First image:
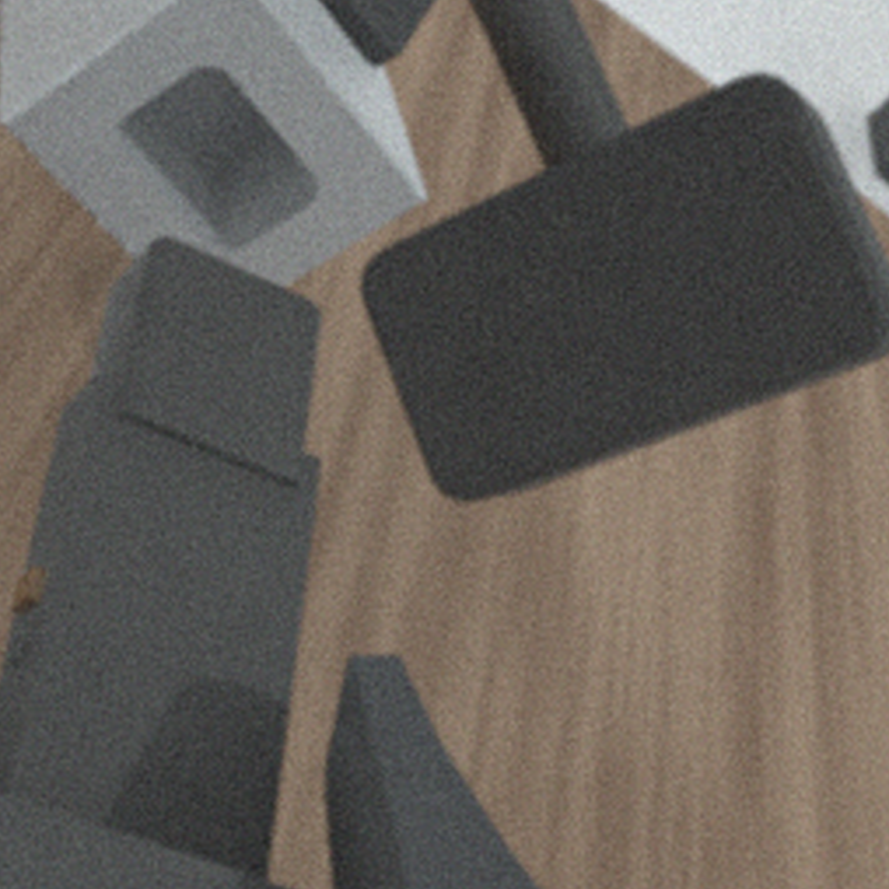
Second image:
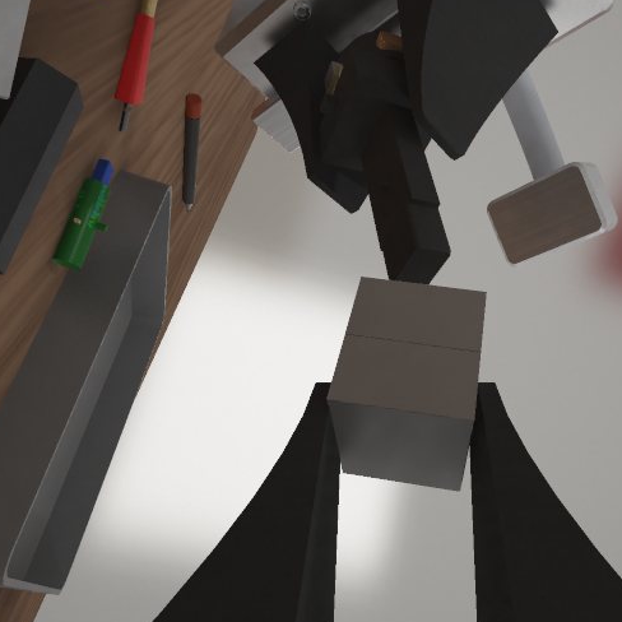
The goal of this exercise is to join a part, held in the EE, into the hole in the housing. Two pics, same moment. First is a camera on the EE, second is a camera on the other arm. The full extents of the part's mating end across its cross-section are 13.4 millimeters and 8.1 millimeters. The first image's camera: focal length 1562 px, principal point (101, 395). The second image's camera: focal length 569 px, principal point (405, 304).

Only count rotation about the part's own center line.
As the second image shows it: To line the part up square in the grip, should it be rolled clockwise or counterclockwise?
Clockwise

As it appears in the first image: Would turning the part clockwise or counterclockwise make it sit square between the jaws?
Counterclockwise

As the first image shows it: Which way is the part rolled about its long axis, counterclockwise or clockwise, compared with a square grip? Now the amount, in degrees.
25 degrees clockwise

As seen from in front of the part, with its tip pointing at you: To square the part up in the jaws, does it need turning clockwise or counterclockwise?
Clockwise
